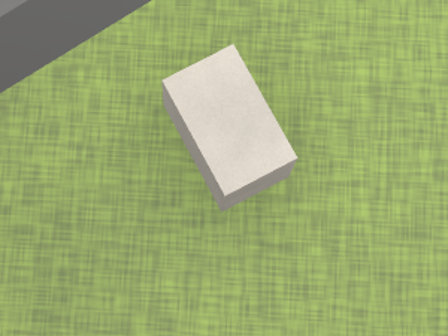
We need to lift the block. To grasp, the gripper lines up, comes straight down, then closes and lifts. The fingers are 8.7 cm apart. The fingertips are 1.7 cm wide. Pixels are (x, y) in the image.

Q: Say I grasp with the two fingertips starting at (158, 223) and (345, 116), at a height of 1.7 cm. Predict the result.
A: It's held firmly, and lifts cleanly.
